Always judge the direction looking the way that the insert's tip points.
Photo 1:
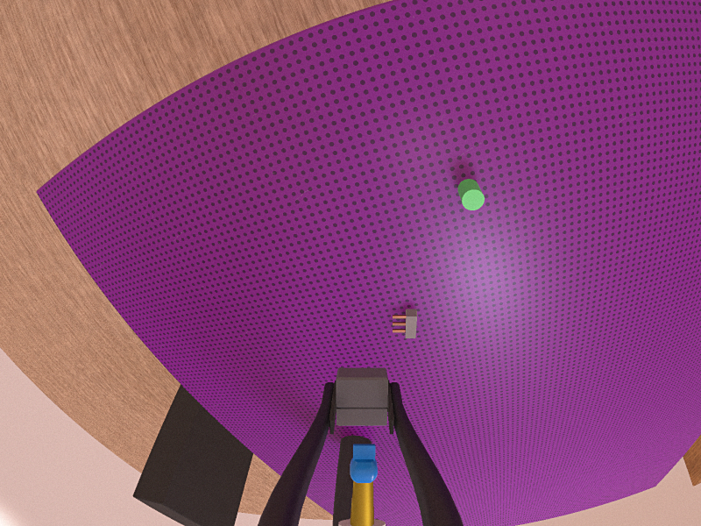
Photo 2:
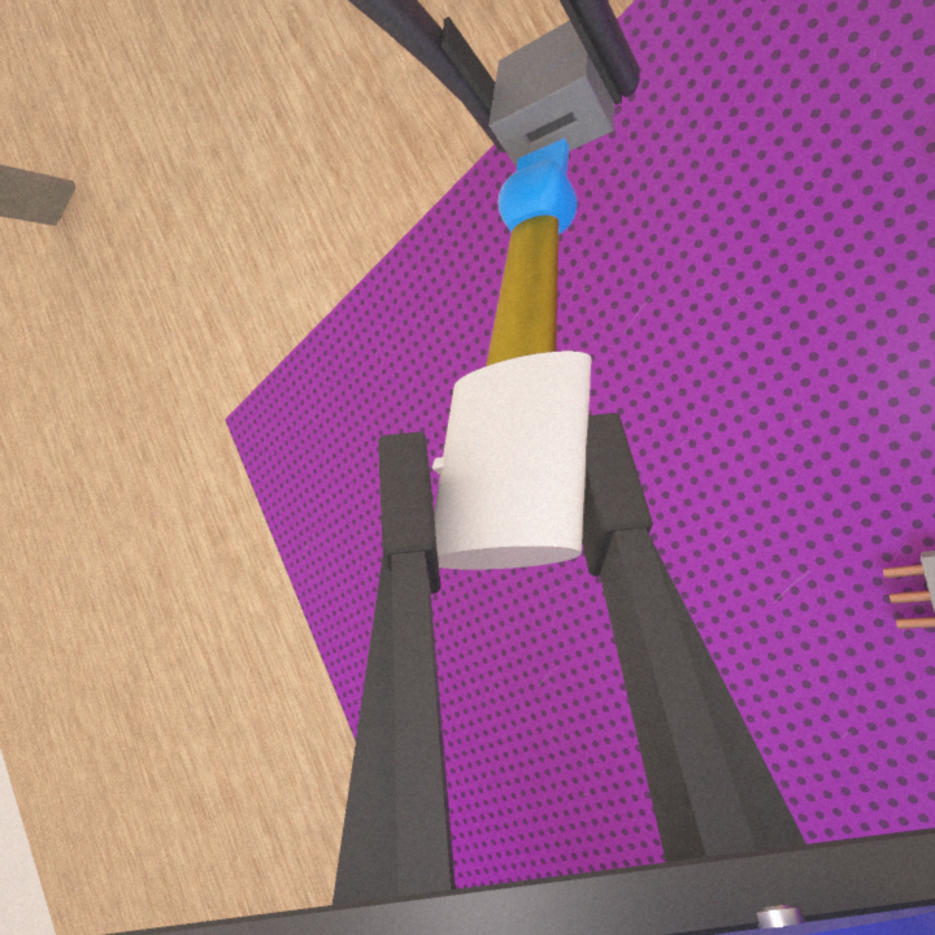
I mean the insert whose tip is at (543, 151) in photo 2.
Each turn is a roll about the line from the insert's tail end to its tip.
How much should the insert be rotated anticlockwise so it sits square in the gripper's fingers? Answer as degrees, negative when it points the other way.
-32

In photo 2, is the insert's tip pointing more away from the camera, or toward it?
away

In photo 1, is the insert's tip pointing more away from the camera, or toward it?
toward

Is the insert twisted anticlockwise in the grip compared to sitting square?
yes
